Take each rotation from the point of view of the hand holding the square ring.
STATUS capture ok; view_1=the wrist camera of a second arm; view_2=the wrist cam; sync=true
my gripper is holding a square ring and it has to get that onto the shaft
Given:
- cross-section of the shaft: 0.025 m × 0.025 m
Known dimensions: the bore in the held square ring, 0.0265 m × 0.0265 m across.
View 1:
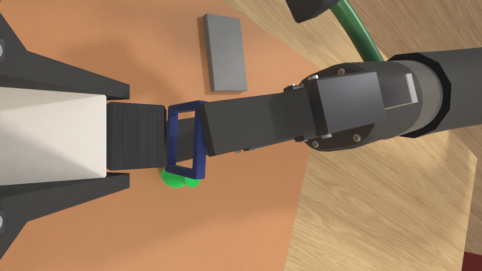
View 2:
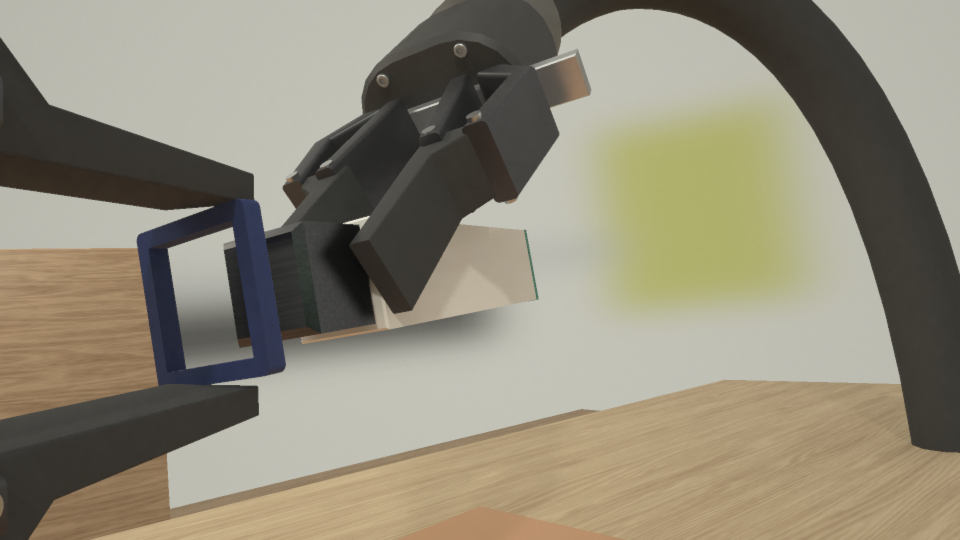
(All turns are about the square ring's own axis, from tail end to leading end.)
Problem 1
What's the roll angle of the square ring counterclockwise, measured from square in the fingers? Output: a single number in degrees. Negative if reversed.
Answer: 8

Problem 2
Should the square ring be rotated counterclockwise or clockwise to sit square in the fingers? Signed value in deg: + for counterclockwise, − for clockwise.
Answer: -8

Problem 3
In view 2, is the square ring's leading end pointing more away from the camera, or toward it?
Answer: away

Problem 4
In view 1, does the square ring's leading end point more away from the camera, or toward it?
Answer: toward
